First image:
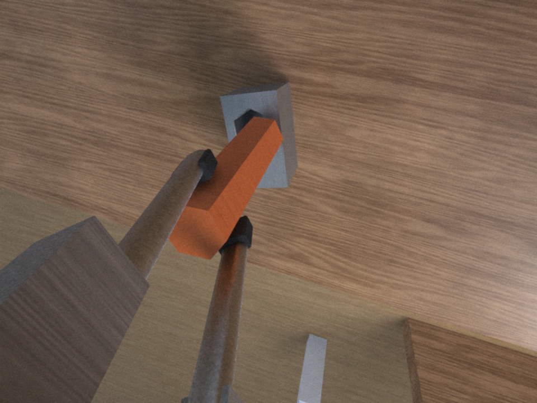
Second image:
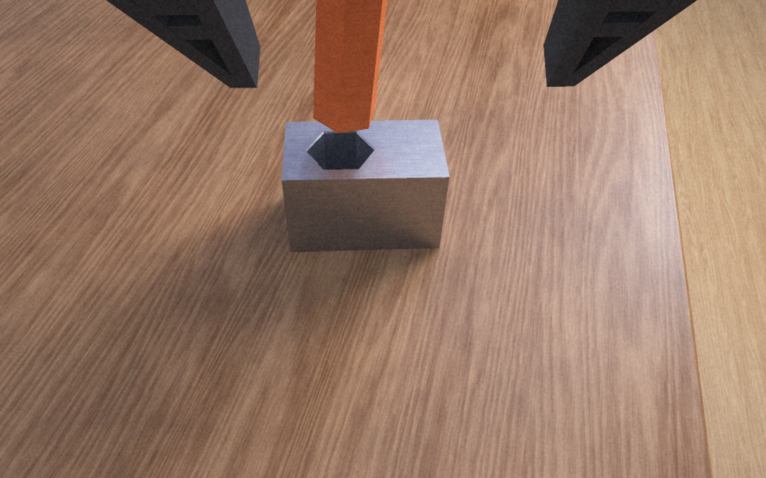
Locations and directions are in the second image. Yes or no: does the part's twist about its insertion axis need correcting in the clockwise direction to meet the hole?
Yes
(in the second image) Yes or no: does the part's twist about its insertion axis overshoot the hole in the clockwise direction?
No
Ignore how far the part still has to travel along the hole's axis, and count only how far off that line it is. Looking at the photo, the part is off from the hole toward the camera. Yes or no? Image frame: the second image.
No
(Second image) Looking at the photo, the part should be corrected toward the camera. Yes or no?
Yes
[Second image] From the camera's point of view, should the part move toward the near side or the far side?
Toward the near side.
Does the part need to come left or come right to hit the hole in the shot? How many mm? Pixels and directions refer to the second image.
Left, 2.0 mm
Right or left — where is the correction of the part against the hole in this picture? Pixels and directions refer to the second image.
Left
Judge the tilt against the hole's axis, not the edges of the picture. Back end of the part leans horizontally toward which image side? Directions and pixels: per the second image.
Right
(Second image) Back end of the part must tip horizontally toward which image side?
Left
